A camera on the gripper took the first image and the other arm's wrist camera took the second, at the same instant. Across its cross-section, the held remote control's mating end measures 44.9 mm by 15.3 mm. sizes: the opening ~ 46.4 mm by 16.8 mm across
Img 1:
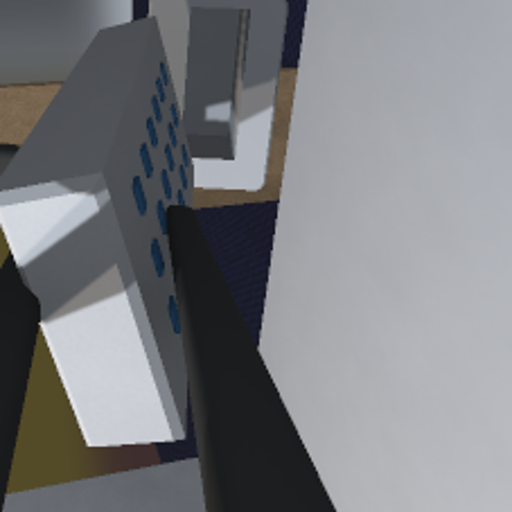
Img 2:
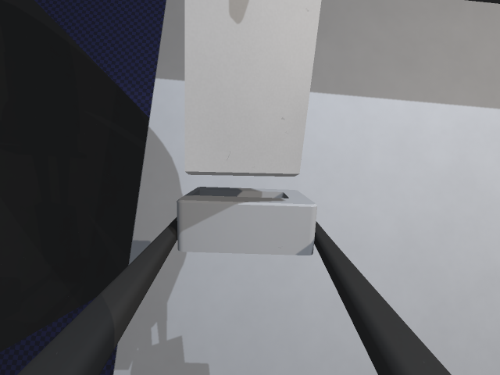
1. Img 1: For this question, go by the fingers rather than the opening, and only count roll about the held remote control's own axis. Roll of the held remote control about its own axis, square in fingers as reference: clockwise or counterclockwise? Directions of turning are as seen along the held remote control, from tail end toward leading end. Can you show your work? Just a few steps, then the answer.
Across its leading end, its midline runs from (127, 103) to (171, 94)
Square in the fingers, that would run from (126, 97) to (171, 100)
So it's rolled about 17° counterclockwise
Final answer: Counterclockwise
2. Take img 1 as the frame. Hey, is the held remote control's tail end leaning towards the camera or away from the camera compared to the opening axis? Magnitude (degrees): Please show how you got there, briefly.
Leading end at (149, 98)
50 mm back along its center line: (128, 184)
If it were straight, that would be at (146, 177)
The difference has a component of 4.9 px away from the camera
At about 4.54 px/mm, that's 4.9 / 4.54 = 1.1 mm
Its tail end leans asin(1.1 / 50) = 1° that way, so its leading end points towards the camera
Final answer: 1° away
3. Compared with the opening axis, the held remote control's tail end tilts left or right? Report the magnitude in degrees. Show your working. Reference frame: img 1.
Leading end at (149, 98)
50 mm back along its center line: (128, 184)
If it were straight, that would be at (146, 177)
The difference has a component of 19.0 px left
At about 4.98 px/mm, that's 19.0 / 4.98 = 3.8 mm
Its tail end leans asin(3.8 / 50) = 4° that way, so its leading end points right
Final answer: 4° left
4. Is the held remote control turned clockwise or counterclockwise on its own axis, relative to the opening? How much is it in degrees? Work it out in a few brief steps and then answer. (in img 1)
Across its leading end, its midline runs from (127, 103) to (171, 94)
Matched to the opening, that would run from (126, 97) to (171, 100)
So it's rolled about 17° counterclockwise
Final answer: 17° counterclockwise
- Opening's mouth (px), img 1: (213, 86)
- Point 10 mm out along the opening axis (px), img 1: (216, 97)
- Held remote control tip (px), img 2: (241, 173)
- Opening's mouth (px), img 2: (241, 193)
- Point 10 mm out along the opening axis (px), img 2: (241, 174)
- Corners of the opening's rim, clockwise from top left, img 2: (191, 195), (199, 189), (283, 192), (289, 198)
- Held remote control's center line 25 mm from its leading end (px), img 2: (245, 109)
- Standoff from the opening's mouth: 12.1 mm
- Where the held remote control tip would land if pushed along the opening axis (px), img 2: (240, 201)
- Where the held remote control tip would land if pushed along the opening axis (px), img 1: (149, 86)
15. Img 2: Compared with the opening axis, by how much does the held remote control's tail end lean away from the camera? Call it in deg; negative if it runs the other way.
-4
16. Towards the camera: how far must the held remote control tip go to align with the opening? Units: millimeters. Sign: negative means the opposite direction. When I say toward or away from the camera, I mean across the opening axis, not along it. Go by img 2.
-18.8
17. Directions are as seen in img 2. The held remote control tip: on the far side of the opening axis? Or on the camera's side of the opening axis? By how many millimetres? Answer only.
18.8 mm to the camera's side
